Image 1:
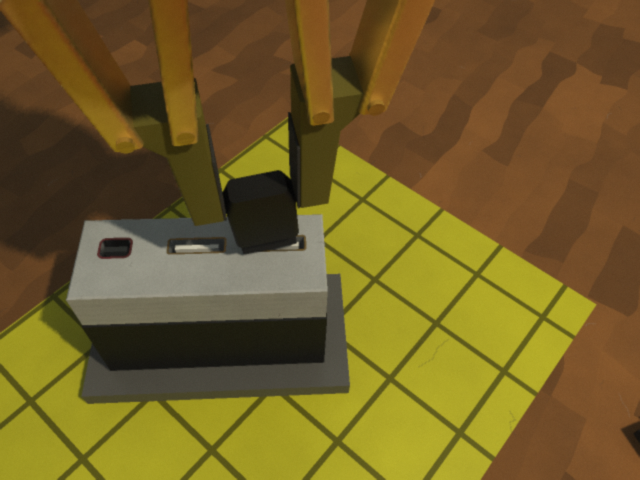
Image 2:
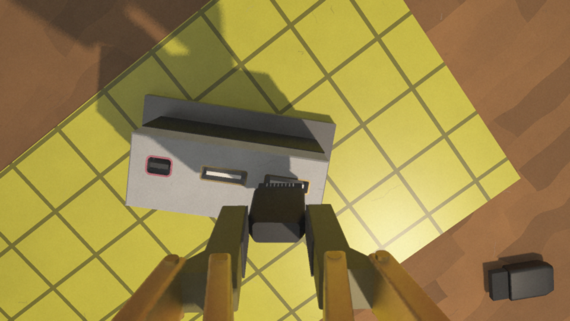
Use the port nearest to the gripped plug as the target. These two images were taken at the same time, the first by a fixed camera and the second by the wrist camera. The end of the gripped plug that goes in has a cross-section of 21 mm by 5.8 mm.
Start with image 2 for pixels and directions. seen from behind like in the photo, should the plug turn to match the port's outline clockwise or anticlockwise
clockwise
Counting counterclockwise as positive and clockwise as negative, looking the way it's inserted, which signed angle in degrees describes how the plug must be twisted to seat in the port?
-10°
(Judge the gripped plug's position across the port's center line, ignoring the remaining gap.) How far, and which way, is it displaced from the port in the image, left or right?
3 mm left
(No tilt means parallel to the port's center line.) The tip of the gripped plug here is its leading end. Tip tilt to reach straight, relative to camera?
9° away from the camera.
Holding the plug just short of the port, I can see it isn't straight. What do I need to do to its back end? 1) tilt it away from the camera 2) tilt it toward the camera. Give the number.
2
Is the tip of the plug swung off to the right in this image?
Yes.
